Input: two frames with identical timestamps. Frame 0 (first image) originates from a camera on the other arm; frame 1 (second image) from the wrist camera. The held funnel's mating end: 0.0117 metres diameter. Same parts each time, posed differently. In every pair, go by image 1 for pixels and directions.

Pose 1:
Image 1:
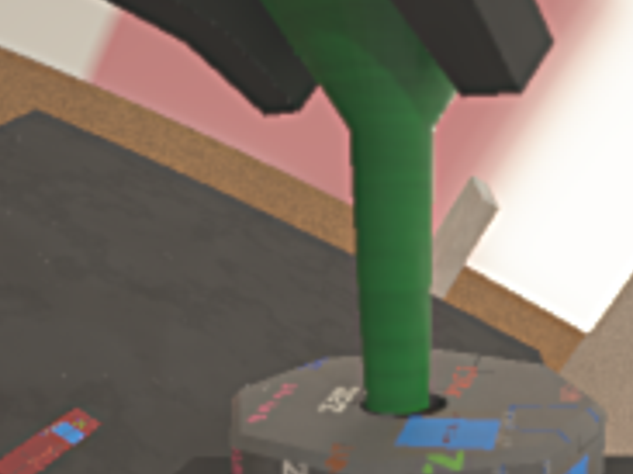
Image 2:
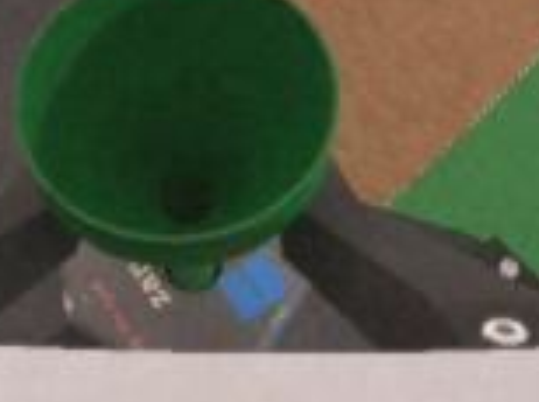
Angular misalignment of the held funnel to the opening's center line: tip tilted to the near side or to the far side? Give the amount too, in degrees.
0 deg

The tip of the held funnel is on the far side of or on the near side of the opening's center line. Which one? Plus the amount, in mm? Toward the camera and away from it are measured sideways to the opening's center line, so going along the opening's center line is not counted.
1 mm to the near side

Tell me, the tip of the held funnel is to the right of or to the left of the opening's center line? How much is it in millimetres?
1 mm left

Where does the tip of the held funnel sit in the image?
(397, 403)

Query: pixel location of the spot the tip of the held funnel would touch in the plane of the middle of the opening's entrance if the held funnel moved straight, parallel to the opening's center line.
(397, 406)

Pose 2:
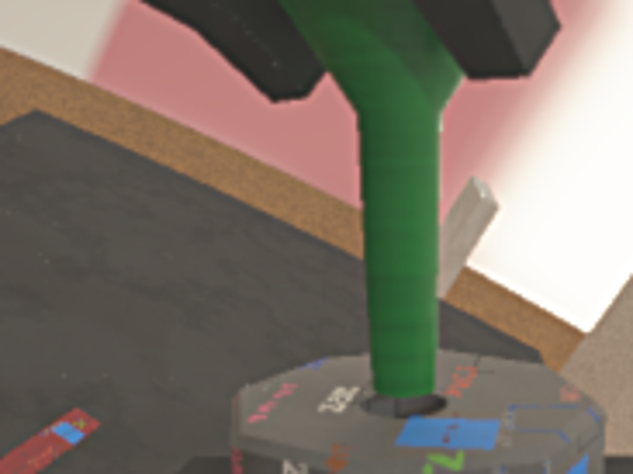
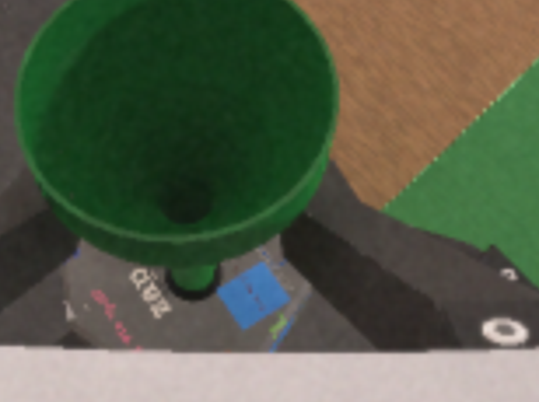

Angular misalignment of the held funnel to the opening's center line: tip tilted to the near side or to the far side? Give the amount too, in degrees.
0 deg

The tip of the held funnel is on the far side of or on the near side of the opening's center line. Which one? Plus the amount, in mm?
0 mm

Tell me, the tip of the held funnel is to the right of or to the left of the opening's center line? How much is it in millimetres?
0 mm

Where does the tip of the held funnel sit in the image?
(404, 387)

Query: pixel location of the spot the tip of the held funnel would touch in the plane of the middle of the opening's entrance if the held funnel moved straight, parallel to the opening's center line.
(404, 403)

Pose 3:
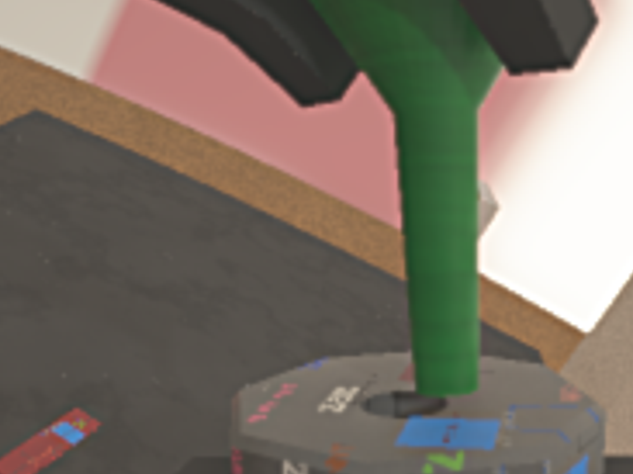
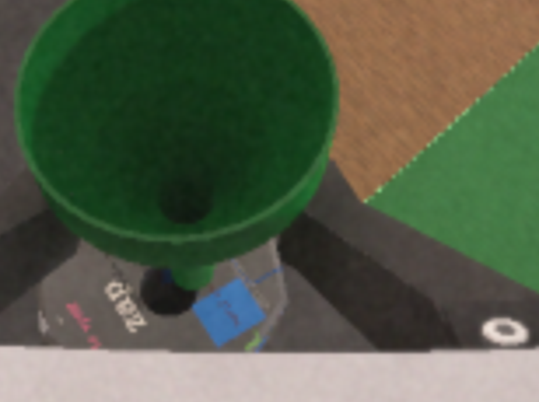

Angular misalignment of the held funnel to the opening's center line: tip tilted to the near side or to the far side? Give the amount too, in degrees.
2 deg to the near side

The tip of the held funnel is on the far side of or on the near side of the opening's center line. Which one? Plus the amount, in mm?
1 mm to the near side

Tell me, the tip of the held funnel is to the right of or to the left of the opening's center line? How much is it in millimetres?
6 mm right

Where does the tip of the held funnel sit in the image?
(446, 388)

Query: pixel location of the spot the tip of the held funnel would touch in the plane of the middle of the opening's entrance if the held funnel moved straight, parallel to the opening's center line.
(447, 404)

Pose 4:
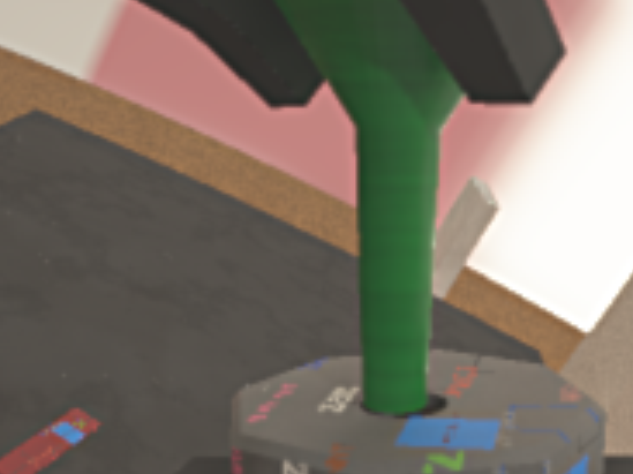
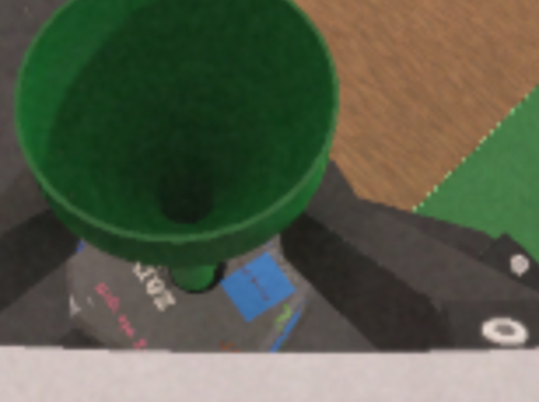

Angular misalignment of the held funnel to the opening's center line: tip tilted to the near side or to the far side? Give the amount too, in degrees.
2 deg to the far side

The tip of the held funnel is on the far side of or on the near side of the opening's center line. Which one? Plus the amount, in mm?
0 mm

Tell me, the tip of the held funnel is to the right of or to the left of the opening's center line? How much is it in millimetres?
1 mm left

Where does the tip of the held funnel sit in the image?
(394, 401)

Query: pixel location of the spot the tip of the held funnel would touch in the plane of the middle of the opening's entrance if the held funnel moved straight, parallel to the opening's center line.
(394, 404)

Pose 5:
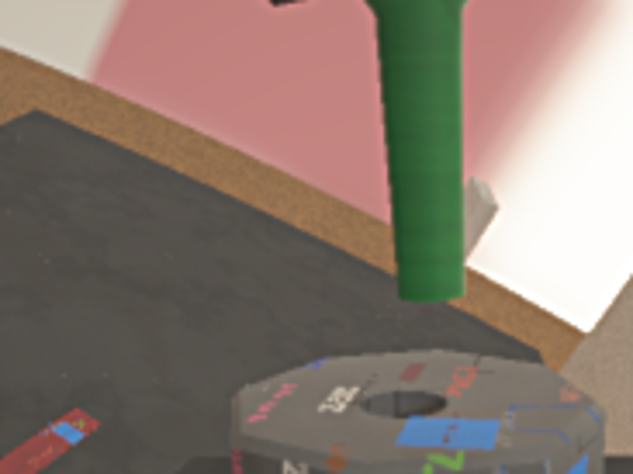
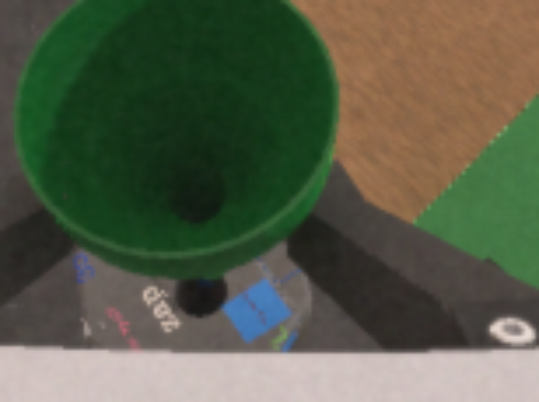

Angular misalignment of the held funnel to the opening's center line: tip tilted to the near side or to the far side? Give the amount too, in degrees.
3 deg to the far side

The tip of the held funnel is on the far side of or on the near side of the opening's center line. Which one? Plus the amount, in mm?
1 mm to the near side

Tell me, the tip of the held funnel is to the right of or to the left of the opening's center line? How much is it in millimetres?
4 mm right

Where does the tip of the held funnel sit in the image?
(431, 294)

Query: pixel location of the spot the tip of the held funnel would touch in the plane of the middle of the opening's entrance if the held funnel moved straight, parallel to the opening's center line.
(432, 405)

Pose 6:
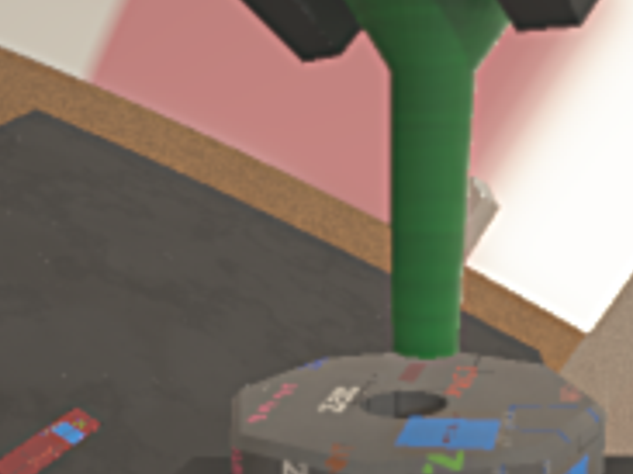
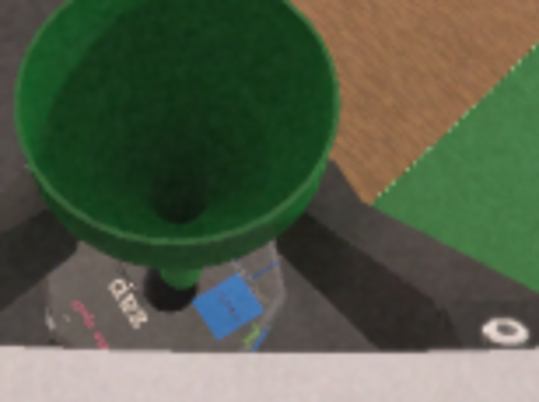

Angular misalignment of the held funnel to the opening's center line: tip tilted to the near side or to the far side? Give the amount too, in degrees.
1 deg to the far side

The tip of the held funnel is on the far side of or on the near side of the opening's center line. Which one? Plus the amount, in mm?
1 mm to the near side

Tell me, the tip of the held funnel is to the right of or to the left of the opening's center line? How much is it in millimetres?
3 mm right

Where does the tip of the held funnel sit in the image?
(425, 350)

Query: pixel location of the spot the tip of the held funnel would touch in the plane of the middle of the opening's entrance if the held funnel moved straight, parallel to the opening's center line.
(425, 405)
